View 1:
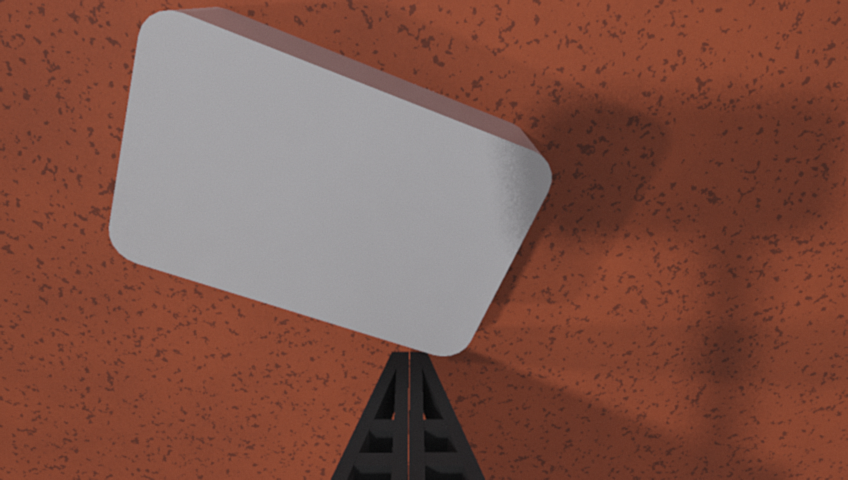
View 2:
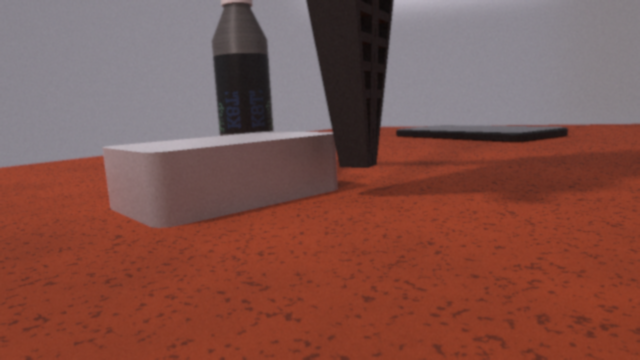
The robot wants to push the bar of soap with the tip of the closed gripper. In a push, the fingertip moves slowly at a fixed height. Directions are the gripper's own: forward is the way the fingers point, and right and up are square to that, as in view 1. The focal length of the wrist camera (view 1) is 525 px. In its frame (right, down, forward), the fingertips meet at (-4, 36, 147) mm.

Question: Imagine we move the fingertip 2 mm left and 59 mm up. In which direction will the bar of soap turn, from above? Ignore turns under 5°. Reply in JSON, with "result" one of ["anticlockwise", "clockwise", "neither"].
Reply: {"result": "anticlockwise"}

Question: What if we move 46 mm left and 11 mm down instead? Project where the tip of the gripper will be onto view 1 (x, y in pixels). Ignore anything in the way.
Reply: (248, 399)

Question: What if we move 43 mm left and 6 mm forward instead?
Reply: (261, 355)
